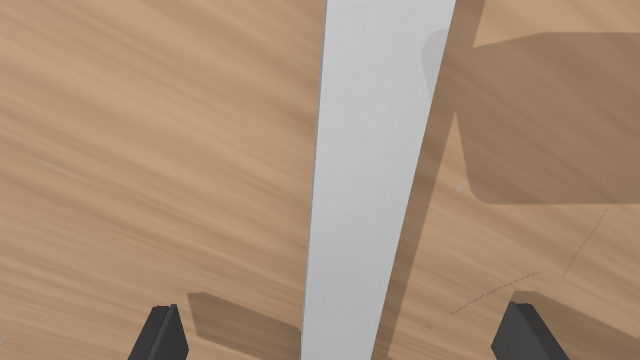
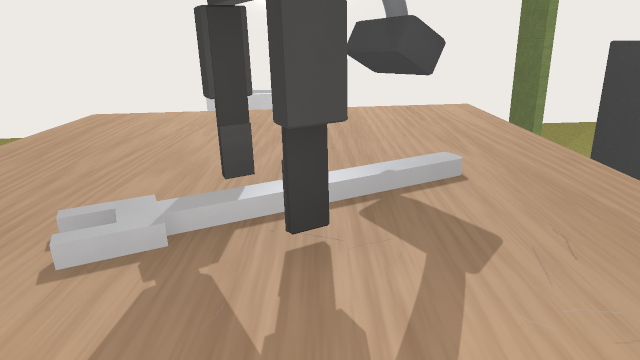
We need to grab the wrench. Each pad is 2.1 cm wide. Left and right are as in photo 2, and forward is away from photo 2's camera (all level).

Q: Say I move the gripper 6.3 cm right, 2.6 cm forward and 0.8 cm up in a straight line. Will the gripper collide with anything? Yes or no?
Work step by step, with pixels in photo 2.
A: Path of the gripper's tip: (267, 197) to (369, 168)
Height above the table: 0.7 cm to 1.5 cm
Nothing is in the way.
Answer: No
